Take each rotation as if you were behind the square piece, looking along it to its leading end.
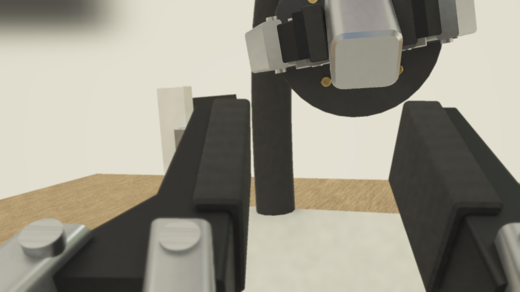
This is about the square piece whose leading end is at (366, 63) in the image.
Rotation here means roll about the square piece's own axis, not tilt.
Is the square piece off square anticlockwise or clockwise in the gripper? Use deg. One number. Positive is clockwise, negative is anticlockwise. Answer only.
-8

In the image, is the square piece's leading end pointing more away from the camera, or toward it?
toward
